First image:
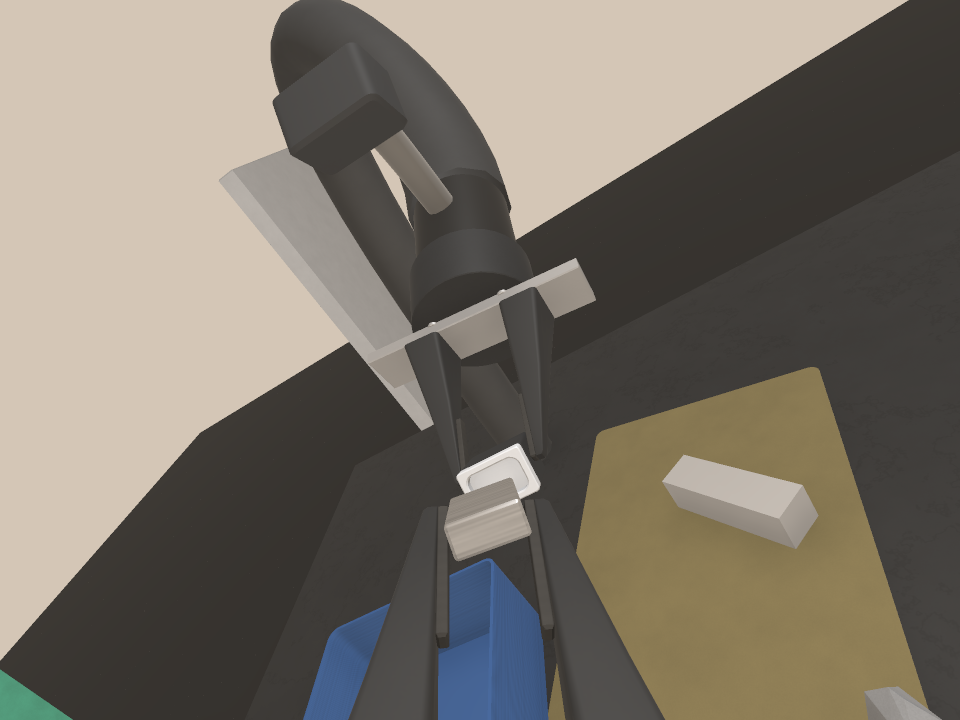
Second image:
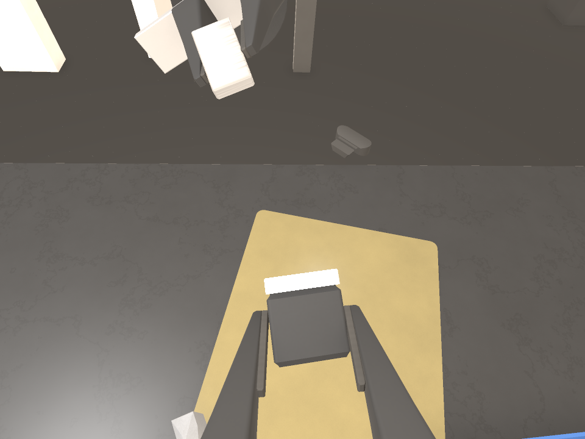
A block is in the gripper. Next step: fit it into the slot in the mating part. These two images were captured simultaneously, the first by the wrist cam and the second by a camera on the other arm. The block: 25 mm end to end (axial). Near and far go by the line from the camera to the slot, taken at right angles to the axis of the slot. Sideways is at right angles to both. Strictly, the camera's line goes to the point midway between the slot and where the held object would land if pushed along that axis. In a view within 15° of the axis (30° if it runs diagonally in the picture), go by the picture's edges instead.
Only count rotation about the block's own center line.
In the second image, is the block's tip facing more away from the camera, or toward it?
toward
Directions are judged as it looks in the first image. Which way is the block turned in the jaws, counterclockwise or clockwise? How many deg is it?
16° counterclockwise
